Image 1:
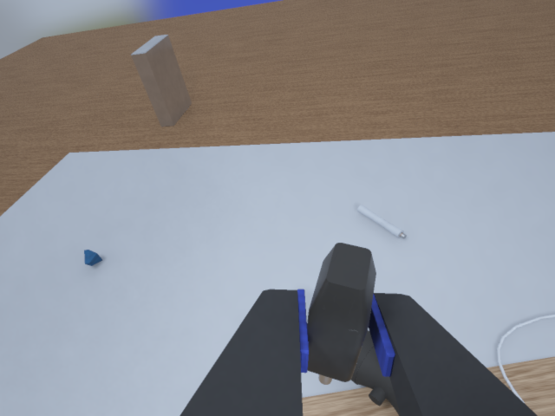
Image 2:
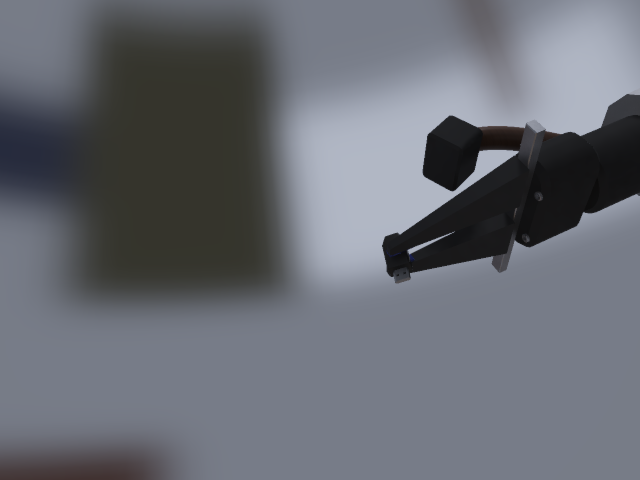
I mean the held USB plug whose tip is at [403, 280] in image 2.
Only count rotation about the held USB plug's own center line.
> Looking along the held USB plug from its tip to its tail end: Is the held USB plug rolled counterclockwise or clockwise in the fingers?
Counterclockwise
